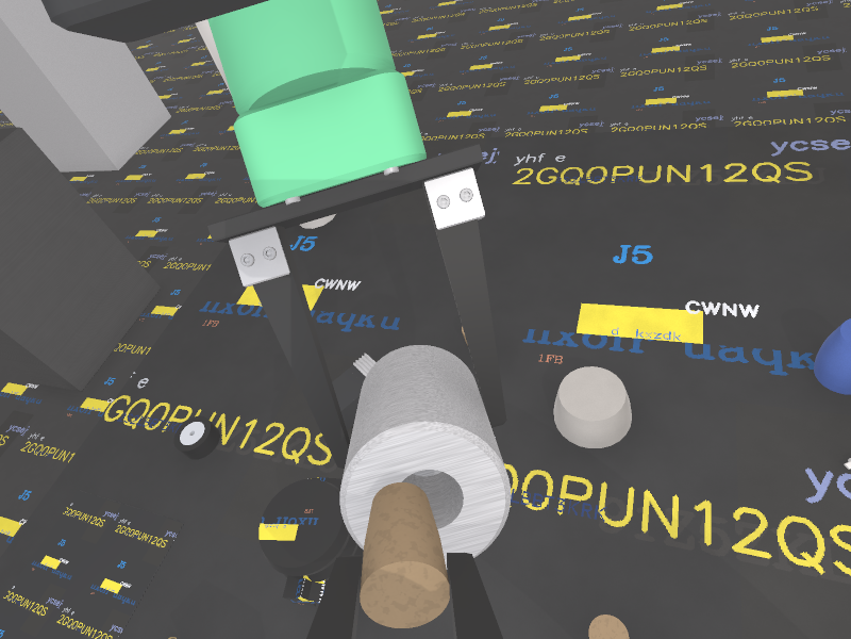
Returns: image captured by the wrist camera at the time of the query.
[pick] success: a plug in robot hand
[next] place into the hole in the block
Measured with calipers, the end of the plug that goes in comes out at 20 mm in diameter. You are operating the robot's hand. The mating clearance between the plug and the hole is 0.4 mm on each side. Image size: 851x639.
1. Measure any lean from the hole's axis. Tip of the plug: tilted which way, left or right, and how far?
2.5° to the left
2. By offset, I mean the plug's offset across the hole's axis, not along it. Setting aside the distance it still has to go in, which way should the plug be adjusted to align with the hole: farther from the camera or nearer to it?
Farther
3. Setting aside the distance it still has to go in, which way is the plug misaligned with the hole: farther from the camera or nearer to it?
Nearer
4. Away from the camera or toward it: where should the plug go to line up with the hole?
Away from it
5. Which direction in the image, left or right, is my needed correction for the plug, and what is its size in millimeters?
Right, 8.5 mm
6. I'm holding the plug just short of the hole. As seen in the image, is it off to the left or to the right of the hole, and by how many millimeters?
To the left, 8.5 mm
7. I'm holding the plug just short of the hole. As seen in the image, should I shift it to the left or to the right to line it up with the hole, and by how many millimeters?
To the right, 8.5 mm
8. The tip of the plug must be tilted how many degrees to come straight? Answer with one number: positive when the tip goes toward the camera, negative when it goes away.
-6.9°
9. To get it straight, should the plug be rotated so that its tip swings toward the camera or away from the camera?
Away from the camera
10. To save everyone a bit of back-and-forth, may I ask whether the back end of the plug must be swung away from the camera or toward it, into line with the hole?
Toward
